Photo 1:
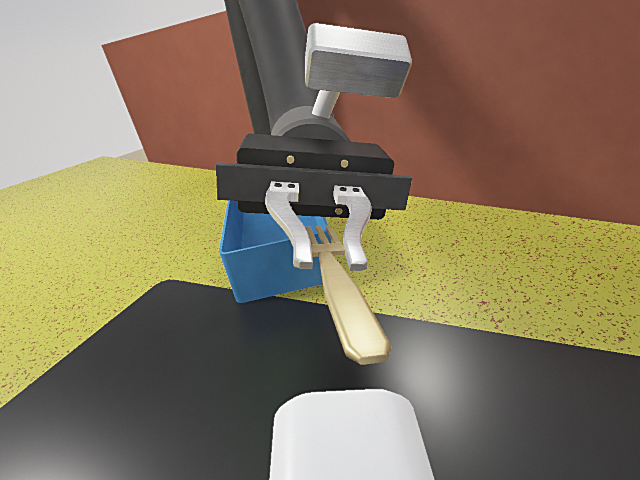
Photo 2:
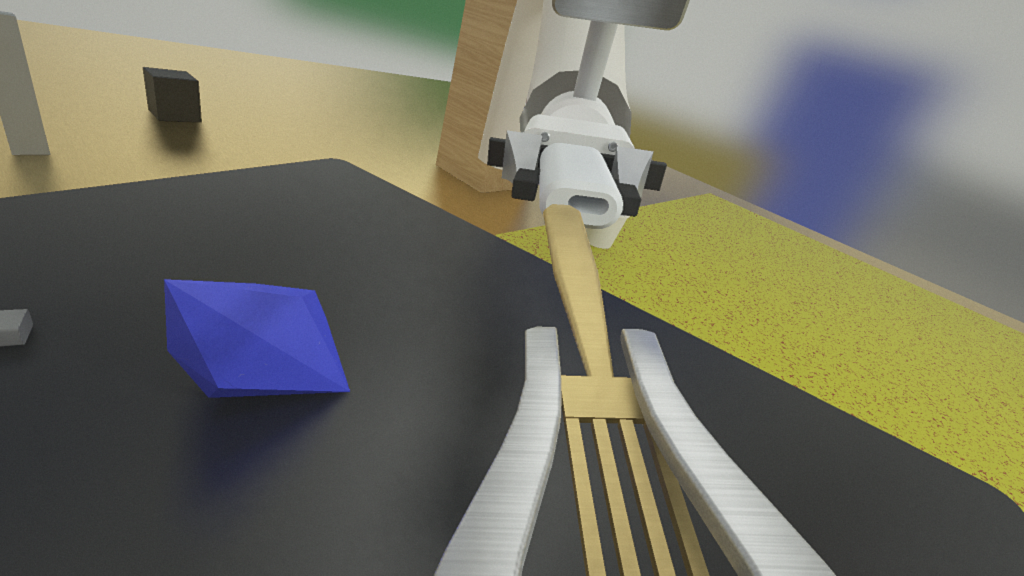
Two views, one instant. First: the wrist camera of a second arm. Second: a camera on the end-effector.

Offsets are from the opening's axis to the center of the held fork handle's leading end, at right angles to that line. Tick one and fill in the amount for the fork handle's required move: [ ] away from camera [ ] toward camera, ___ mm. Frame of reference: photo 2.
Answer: Away from camera, 5.3 mm

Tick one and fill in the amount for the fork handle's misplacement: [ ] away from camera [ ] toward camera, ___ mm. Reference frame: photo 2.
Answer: Toward camera, 5.3 mm

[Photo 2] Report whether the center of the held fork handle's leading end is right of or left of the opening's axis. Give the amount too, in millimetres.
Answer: Left, 9.6 mm

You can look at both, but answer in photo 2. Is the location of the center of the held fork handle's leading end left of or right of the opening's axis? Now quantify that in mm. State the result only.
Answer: Left, 9.6 mm

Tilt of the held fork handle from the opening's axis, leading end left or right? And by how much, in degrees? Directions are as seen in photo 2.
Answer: Left, 3°

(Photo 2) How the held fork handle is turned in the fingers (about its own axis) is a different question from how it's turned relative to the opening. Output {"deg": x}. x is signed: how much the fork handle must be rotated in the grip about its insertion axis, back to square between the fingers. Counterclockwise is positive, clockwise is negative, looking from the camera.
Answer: {"deg": 5}

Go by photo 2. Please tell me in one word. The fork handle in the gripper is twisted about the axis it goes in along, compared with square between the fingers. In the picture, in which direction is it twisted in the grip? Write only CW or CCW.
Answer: CW

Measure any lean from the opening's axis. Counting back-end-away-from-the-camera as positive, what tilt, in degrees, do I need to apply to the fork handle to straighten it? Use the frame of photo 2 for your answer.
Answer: -12 degrees
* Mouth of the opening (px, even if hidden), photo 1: (332, 406)
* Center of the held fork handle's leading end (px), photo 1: (373, 359)
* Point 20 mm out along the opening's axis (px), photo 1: (327, 340)
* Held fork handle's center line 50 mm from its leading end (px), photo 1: (334, 275)
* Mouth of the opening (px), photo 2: (588, 205)
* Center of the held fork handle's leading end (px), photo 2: (560, 207)
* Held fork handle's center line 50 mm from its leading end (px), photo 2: (584, 308)
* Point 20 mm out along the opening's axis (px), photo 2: (593, 225)
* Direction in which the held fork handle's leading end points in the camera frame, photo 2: [-0.04, -0.65, 0.76]
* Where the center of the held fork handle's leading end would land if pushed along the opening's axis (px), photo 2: (559, 196)
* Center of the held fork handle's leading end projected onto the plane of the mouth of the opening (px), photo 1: (381, 399)
